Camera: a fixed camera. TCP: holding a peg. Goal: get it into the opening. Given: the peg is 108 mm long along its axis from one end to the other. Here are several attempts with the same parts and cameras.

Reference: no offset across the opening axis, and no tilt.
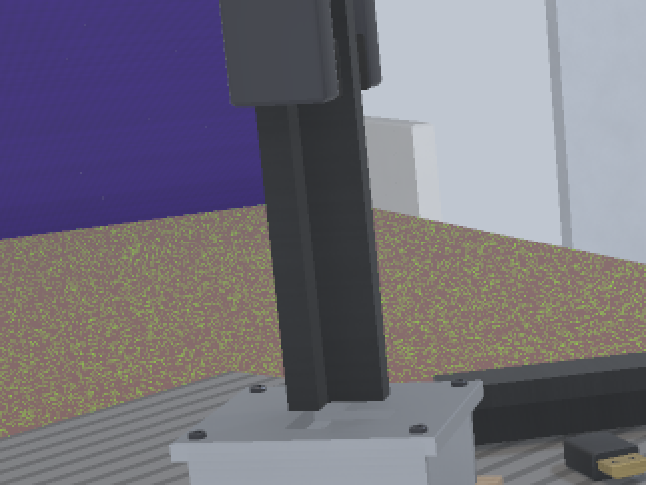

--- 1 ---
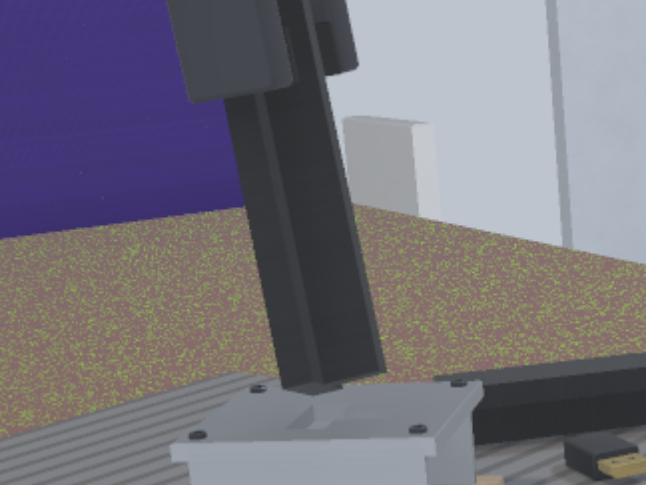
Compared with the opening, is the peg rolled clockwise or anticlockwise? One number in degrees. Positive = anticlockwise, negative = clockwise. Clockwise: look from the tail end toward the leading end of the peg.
0
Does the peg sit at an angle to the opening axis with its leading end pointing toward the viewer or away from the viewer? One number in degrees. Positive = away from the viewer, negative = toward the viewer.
-21
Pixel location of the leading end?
[340, 382]

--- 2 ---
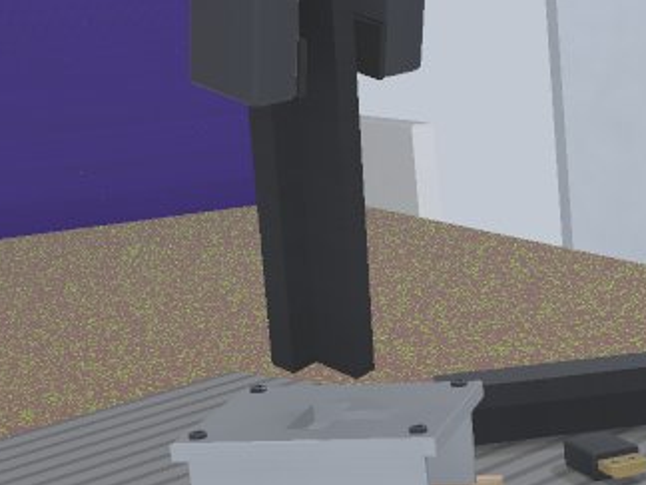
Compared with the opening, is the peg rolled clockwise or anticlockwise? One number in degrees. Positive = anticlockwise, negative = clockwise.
-30
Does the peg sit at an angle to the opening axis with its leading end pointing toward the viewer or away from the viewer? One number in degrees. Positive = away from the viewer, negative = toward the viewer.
17
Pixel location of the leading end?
[334, 360]

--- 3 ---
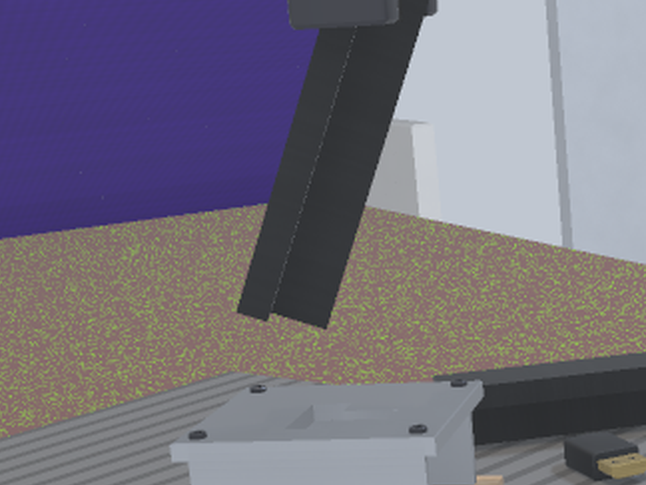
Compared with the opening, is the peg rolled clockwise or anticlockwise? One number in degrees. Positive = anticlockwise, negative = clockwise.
13
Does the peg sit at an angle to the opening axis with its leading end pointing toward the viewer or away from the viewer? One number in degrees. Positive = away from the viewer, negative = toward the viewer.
8
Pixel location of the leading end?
[284, 313]

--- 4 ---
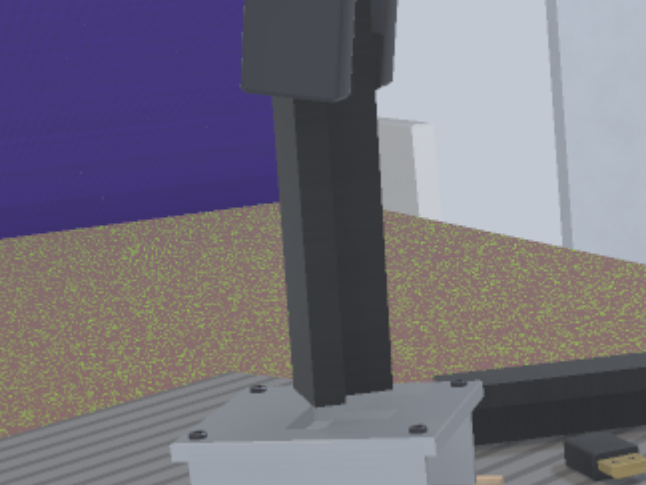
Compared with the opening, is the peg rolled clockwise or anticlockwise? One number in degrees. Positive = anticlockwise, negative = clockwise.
31
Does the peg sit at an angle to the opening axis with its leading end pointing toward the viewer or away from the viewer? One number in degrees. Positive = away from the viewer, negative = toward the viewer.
1
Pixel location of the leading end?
[347, 392]

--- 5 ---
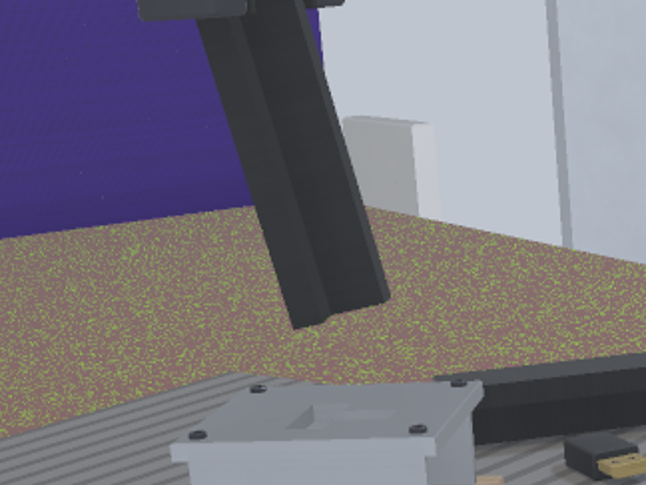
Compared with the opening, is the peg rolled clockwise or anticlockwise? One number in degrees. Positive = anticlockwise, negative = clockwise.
-1
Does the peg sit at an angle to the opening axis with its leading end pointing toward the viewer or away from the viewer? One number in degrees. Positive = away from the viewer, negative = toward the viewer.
0
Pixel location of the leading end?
[347, 309]

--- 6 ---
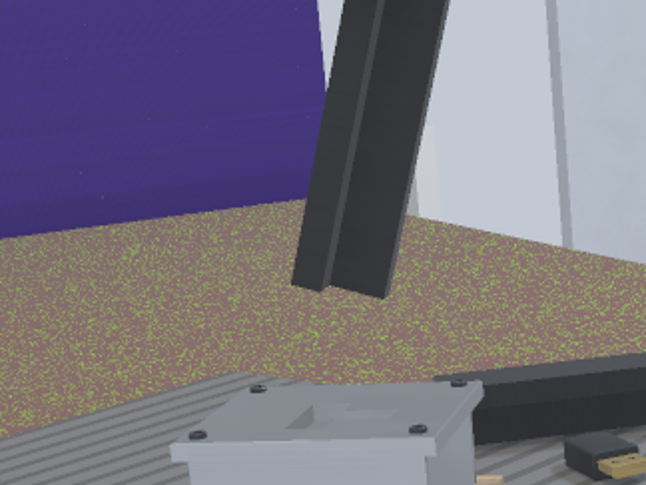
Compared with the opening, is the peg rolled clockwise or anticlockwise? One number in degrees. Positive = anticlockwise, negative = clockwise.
1
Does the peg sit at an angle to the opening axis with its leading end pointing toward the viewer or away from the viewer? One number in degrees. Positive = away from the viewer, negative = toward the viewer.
8
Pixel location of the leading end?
[344, 285]

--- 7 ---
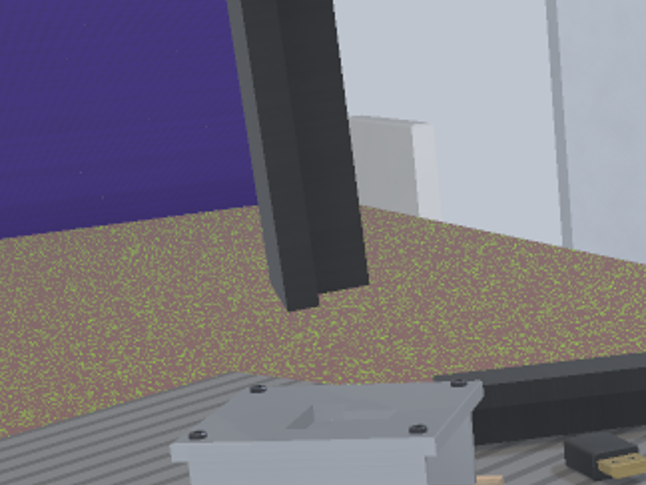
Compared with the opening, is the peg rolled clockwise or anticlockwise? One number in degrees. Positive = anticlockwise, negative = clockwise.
28
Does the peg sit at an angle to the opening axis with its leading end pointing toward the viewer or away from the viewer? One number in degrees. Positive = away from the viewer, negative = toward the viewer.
11
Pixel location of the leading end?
[323, 288]
